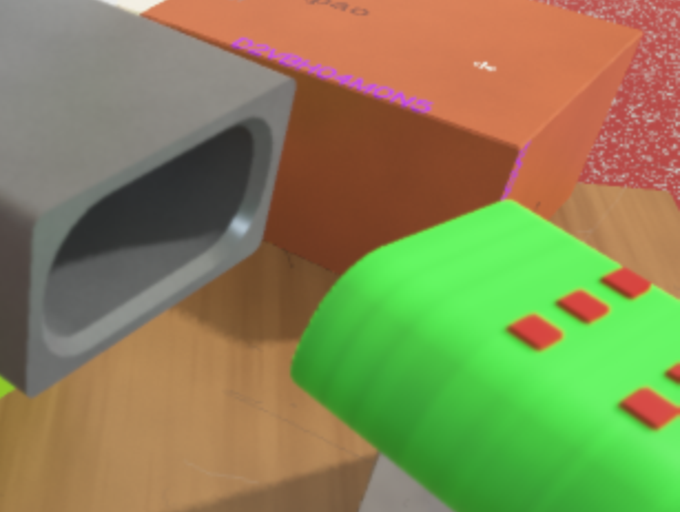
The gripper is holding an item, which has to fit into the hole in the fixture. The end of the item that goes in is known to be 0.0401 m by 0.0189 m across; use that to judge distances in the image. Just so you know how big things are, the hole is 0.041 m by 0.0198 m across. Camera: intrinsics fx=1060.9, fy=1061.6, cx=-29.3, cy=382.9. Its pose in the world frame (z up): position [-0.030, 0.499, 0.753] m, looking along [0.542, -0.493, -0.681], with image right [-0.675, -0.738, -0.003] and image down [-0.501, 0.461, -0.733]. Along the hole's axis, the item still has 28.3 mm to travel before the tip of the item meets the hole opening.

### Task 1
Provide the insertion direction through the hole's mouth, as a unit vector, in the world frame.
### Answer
[1.00, 0.00, 0.00]
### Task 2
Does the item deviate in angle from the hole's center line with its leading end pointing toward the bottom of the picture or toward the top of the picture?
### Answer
Up
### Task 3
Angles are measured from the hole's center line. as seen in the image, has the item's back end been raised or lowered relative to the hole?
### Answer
it's been lowered.
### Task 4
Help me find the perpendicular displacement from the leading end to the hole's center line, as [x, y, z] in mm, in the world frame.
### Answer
[0.0, 9.6, -2.4]
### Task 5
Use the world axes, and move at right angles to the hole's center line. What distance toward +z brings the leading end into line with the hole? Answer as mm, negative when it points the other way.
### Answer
-2
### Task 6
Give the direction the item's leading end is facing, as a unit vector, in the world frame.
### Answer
[0.99, -0.10, 0.09]
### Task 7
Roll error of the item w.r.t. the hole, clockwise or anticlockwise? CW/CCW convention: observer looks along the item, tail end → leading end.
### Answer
Clockwise
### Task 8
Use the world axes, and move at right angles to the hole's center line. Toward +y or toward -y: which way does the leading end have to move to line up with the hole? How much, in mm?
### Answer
+y, 10 mm
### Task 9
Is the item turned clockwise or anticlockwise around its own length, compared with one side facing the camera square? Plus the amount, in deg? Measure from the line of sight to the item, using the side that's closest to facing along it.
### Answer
Anticlockwise, 29 degrees
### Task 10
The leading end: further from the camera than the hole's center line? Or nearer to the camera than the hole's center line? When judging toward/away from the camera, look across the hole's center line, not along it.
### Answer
Further
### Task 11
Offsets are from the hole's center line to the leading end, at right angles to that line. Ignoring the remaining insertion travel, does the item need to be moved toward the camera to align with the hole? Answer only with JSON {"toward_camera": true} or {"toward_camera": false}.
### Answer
{"toward_camera": true}
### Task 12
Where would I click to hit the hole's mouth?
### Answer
[164, 235]
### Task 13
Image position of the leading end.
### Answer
[406, 289]
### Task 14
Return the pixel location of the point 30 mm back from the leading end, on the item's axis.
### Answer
[643, 453]
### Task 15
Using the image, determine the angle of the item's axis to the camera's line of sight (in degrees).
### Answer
72 degrees
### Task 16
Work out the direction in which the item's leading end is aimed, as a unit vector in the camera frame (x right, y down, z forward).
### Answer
[-0.60, -0.61, 0.52]
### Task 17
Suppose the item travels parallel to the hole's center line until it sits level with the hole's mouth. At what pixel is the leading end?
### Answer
[213, 192]
